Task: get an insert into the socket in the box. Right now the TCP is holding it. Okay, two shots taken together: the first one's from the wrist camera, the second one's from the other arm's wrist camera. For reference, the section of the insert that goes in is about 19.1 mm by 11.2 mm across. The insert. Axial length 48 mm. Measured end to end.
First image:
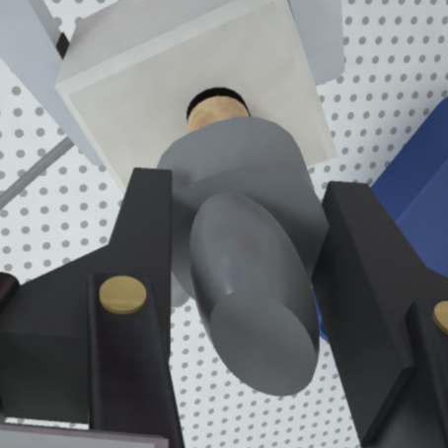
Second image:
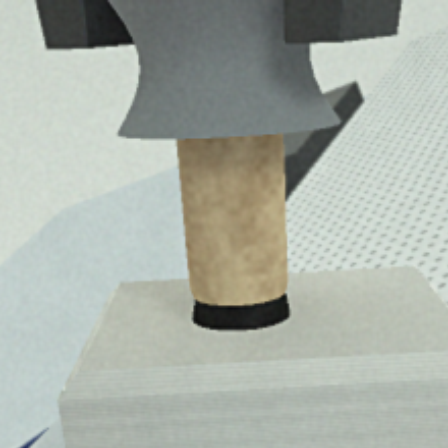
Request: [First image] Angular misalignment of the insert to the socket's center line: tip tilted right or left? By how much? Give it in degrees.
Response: 0 degrees
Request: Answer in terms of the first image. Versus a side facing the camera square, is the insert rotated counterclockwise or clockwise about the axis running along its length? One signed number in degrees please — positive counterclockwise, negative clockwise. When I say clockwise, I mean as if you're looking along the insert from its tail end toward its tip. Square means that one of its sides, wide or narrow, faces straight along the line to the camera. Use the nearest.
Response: +12
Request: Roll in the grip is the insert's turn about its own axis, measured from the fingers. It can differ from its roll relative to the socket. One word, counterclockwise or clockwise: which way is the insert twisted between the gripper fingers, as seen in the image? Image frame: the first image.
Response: counterclockwise
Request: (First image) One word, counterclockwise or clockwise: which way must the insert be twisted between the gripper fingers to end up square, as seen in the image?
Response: clockwise
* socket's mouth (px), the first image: x=224, y=131
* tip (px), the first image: x=225, y=138
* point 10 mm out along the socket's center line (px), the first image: x=229, y=159
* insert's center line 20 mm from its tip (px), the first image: x=237, y=203
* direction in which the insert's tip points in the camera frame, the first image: [0.05, -0.60, 0.79]
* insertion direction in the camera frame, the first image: [0.05, -0.61, 0.79]
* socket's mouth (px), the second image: x=241, y=306
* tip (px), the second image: x=239, y=283
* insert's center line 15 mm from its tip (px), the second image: x=230, y=147
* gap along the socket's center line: 2.7 mm
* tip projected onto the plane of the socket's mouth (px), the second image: x=240, y=306
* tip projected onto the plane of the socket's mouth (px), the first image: x=224, y=130
